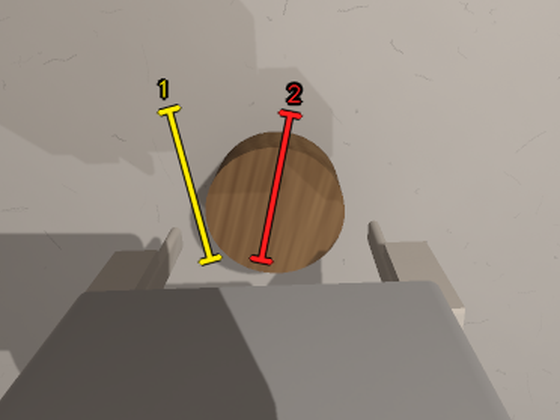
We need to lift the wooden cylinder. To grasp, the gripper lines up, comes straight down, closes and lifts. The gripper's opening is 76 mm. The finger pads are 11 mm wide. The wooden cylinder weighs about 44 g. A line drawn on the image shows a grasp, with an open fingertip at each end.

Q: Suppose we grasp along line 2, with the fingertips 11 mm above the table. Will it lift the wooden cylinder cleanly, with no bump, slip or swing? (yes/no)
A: yes
